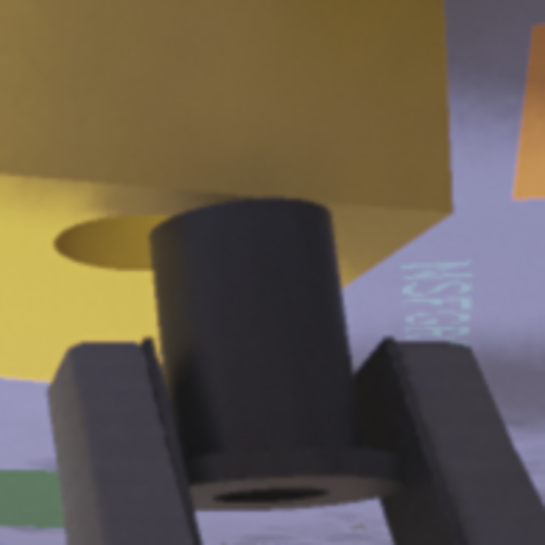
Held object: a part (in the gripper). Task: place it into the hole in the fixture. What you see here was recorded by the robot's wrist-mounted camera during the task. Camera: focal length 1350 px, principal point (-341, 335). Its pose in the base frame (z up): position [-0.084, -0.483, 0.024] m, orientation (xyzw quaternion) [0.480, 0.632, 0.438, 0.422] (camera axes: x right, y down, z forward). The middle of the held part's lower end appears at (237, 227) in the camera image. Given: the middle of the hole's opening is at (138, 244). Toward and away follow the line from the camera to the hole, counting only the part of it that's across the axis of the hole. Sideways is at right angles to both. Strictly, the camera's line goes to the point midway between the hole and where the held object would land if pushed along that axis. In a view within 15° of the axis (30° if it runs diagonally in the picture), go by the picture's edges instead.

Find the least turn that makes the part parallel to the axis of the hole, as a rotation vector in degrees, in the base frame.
[6, 1, 0]
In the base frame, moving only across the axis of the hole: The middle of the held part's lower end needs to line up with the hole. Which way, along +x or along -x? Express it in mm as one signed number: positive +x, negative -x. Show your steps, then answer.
Move right ≈ -7.7 mm, along [-0.51, 0.86, 0.00]
Move farther from the camera ≈ 11.1 mm, along [0.86, 0.51, 0.00]
x: -7.7 × -0.51 + 11.1 × 0.86 = 13.5 mm
Final answer: 13.5
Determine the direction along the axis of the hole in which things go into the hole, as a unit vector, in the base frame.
[0.00, 0.00, -1.00]
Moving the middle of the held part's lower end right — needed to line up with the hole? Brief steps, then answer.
Tip at (237, 227), hole at (138, 244)
Gap along the axis ≈ 2.8 mm
Pushed straight in, it lands at (237, 195)
Its miss has a component of 98.6 px right
Scale that way ≈ 12.87 px/mm
Offset = 98.6 / 12.87 = 7.7 mm
Final answer: No
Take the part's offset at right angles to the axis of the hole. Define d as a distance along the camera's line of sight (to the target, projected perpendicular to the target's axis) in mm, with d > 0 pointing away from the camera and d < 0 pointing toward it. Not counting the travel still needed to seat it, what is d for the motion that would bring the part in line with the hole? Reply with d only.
11.1
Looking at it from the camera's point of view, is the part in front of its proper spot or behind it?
front
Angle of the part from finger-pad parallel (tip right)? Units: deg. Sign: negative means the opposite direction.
0
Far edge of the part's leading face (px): (234, 253)
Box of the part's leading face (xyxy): [148, 197, 331, 254]
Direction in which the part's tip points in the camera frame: [0.00, -0.97, 0.26]
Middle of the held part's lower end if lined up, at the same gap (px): (137, 274)
